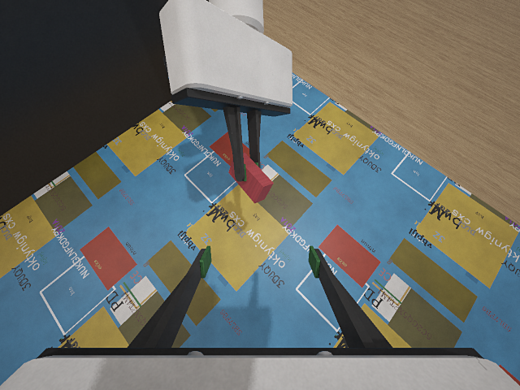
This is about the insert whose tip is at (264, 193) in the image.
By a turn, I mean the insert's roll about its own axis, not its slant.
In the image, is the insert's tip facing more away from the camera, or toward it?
toward

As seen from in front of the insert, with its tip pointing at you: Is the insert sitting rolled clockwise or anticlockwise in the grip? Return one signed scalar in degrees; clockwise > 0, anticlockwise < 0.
-6

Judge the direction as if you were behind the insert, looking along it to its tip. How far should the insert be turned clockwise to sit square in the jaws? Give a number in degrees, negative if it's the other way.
-6

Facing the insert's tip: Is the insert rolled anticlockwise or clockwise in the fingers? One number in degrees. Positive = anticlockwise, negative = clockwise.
6
